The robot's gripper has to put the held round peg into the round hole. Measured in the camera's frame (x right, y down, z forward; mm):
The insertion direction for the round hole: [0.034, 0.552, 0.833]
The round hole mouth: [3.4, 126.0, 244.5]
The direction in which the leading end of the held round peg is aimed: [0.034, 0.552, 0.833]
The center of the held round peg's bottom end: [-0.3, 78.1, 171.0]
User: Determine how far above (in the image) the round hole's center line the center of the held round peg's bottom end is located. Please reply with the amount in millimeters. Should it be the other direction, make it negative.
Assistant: -0.7
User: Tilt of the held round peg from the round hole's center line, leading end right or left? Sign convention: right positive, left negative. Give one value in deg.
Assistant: 0
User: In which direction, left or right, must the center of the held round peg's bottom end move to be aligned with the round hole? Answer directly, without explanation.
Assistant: Right
